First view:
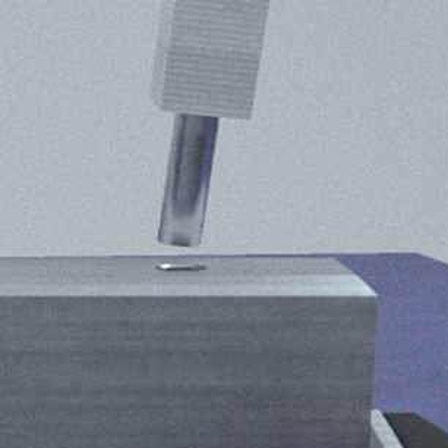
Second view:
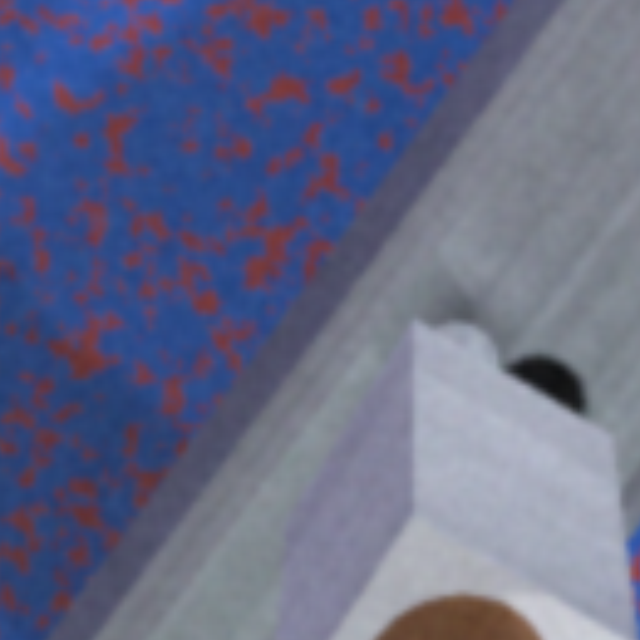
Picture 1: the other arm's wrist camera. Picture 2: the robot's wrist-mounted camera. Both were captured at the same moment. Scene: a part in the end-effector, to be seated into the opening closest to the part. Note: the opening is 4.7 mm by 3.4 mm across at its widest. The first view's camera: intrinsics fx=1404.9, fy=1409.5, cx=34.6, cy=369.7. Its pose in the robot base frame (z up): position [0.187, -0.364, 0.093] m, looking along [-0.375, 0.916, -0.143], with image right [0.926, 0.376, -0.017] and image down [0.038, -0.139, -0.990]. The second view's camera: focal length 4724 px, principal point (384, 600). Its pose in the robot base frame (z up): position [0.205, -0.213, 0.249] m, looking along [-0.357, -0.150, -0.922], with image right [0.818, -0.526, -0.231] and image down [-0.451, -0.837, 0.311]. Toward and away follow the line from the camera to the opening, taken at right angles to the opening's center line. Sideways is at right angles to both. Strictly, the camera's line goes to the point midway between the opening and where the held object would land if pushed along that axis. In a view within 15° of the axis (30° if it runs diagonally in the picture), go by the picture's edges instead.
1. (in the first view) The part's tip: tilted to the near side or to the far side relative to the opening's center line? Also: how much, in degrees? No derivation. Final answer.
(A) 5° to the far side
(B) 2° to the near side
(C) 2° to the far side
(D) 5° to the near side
A
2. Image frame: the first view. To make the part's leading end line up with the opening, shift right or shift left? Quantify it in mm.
Right, 0.2 mm
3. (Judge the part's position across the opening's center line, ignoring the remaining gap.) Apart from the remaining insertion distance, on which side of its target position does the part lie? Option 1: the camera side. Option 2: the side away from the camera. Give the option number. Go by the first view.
2
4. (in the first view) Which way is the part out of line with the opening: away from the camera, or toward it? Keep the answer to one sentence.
It is out of line away from the camera.
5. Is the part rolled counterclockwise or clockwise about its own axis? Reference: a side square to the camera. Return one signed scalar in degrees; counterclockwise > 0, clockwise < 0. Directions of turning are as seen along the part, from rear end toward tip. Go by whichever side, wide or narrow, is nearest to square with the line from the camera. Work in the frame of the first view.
11
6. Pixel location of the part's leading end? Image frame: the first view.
(178, 242)
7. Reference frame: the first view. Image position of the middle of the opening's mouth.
(180, 267)
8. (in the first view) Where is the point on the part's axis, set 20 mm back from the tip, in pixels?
(210, 30)
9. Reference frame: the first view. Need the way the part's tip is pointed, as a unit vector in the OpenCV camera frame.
[-0.11, 0.94, 0.32]
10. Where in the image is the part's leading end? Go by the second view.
(447, 374)
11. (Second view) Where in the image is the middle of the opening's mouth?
(528, 416)
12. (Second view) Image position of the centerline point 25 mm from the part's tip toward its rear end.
(450, 590)
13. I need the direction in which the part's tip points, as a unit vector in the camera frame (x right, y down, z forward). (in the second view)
[0.01, -0.32, 0.95]
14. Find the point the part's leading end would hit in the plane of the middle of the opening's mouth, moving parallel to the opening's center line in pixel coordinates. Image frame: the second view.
(454, 358)
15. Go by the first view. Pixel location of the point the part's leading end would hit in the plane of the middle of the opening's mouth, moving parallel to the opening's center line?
(178, 262)
